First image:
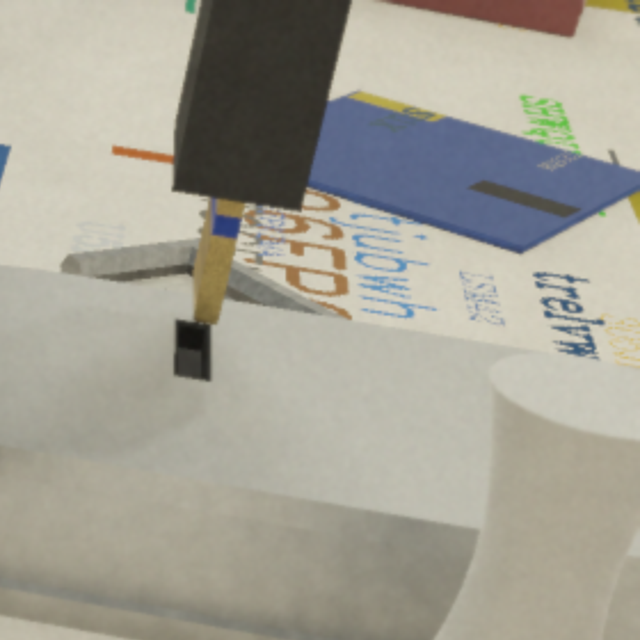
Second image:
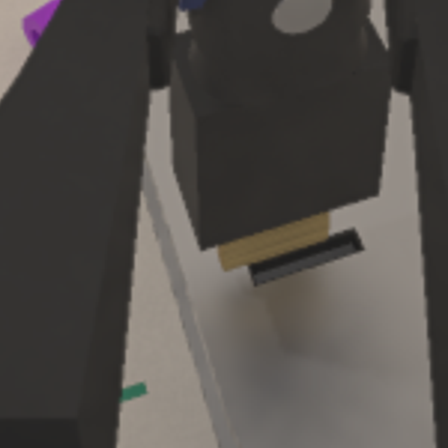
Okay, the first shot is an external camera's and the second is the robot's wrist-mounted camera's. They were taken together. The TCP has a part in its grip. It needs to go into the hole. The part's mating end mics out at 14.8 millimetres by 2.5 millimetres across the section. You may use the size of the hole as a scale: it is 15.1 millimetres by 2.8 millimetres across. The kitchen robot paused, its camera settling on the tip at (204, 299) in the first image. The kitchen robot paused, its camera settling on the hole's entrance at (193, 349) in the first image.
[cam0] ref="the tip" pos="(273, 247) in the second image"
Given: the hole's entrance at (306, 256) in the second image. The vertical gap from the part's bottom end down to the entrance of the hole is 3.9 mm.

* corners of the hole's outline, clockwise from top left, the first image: (179, 321), (206, 325), (206, 379), (178, 374)
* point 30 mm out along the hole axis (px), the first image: (257, 61)
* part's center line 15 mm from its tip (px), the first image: (236, 158)
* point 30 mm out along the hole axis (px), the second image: (314, 114)
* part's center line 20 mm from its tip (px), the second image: (276, 153)
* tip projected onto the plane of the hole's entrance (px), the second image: (272, 264)
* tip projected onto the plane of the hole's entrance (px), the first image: (196, 333)
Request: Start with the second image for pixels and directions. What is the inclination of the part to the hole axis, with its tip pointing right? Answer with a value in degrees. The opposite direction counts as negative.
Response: 0
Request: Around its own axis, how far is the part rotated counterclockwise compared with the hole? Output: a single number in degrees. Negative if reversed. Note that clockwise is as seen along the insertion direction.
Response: 0
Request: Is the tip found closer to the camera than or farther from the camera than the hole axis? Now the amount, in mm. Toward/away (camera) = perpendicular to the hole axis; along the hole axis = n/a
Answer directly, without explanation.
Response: 1.4 mm closer
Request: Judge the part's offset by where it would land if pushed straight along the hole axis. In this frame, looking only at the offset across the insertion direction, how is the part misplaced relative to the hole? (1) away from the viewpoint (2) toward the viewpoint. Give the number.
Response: 2
